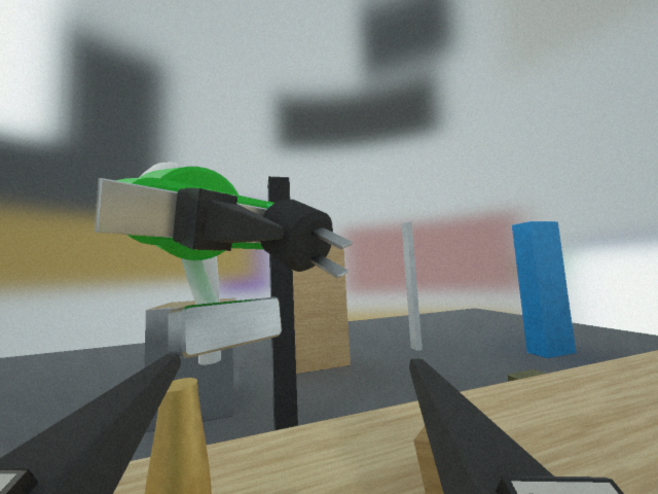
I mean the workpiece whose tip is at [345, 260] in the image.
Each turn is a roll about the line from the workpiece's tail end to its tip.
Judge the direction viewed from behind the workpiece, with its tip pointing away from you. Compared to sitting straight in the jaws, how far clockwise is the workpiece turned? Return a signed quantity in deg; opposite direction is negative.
19
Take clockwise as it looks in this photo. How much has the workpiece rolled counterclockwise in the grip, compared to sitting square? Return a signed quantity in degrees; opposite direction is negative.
19
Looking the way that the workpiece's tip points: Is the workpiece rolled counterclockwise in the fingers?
No
